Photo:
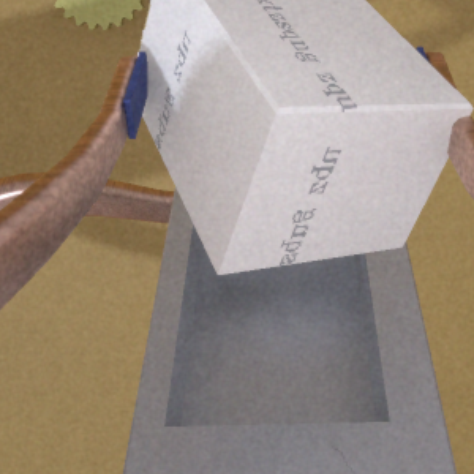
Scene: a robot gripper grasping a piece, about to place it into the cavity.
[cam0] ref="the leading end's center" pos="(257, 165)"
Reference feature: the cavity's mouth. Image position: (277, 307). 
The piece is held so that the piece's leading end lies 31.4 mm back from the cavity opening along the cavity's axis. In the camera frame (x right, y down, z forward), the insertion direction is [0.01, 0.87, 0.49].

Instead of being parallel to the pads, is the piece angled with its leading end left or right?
Left

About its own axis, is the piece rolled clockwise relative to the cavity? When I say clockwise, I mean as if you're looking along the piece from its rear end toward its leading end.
No

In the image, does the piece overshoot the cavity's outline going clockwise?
No.

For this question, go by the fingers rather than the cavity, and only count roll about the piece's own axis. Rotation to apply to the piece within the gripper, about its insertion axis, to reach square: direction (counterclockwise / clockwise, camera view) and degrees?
clockwise, 25.6°

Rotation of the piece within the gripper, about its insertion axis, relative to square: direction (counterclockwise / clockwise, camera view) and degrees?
counterclockwise, 25.6°

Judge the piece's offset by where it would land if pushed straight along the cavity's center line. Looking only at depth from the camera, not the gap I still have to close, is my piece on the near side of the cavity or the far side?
It's on the far side.

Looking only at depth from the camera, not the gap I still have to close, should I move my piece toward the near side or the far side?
Toward the near side.

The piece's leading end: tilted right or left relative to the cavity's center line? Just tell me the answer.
Left
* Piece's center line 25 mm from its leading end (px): (303, 37)
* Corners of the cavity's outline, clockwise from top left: (193, 223), (360, 219), (389, 421), (164, 426)
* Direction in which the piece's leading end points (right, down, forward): [-0.30, 0.84, 0.46]
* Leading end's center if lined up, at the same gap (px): (273, 172)
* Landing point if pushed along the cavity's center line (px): (262, 300)
